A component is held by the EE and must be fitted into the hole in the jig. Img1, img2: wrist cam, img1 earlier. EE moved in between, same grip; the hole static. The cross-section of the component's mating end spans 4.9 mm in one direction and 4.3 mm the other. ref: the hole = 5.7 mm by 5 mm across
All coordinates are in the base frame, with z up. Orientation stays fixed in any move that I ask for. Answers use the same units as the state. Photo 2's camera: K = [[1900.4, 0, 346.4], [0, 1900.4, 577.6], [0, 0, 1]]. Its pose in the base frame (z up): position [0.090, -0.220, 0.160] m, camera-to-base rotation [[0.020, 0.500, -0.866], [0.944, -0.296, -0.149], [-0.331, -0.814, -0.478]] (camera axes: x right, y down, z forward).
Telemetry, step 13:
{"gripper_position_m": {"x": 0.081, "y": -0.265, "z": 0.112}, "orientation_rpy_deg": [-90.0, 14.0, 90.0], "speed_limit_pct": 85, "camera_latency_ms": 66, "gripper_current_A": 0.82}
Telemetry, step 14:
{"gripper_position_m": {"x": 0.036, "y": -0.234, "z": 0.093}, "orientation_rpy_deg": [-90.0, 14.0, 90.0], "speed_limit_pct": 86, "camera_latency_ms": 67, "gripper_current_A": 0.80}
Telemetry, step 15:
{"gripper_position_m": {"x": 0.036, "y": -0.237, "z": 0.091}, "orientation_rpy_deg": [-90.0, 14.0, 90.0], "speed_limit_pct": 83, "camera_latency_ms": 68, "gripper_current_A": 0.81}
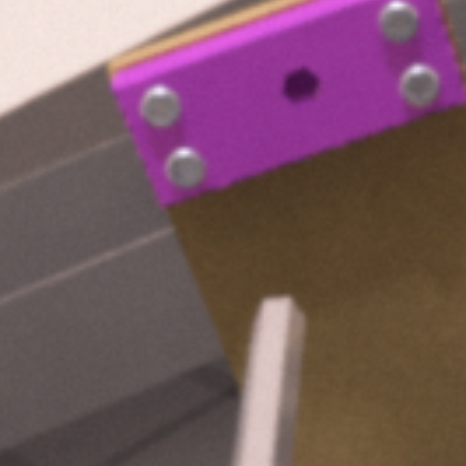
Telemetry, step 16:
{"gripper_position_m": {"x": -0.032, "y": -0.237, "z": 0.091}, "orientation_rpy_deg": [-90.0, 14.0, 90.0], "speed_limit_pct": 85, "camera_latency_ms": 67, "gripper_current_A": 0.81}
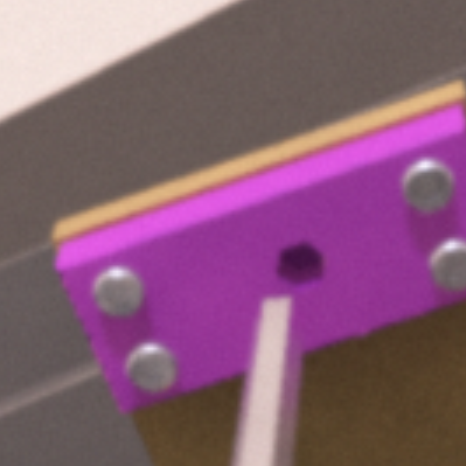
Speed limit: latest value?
85%

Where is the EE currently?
{"x": -0.032, "y": -0.237, "z": 0.091}

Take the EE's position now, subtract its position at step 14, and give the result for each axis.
{"x": -0.068, "y": -0.003, "z": -0.002}
